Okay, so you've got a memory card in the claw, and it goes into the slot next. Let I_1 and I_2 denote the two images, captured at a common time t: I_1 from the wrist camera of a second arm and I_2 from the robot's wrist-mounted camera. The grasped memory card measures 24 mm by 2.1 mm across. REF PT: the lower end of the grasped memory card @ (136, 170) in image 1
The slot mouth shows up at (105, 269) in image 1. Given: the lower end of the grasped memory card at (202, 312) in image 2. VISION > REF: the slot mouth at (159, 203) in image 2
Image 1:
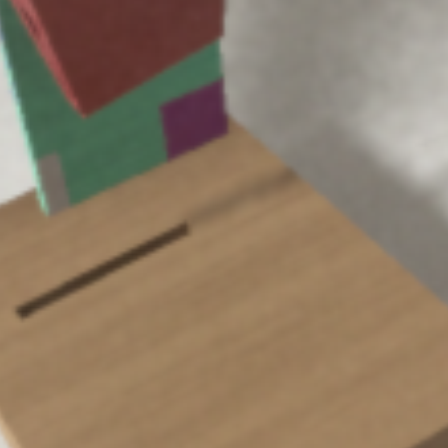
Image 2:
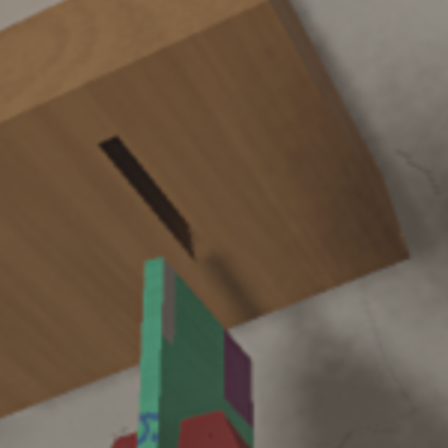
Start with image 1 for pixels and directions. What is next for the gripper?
Swing the memory card's rear end 3° left and 9° to the far side, pivoting on its leading end. Shift the memory card 6.9 mm left and 2.3 mm to the near side. Then guide it straight in.
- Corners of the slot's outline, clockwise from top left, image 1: (13, 308), (187, 220), (196, 230), (21, 319)
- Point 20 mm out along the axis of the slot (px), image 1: (64, 137)
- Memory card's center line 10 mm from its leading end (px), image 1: (125, 107)
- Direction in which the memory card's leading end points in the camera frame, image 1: [0.00, 0.61, 0.79]
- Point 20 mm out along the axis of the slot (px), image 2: (181, 349)
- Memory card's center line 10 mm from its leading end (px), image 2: (201, 393)
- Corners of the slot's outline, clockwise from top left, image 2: (96, 143), (117, 134), (213, 255), (195, 262)
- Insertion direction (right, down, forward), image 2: [-0.16, -0.75, 0.65]
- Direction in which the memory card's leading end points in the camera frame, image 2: [-0.01, -0.80, 0.60]
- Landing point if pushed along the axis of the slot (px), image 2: (189, 236)
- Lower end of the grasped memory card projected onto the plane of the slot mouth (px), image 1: (156, 241)
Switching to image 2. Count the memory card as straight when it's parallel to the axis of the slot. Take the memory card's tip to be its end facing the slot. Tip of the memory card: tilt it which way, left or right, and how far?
9° to the left
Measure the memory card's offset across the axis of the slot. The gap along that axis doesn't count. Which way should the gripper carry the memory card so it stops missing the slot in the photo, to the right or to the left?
It should carry it to the left.
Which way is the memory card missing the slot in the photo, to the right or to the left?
It's missing it to the right.
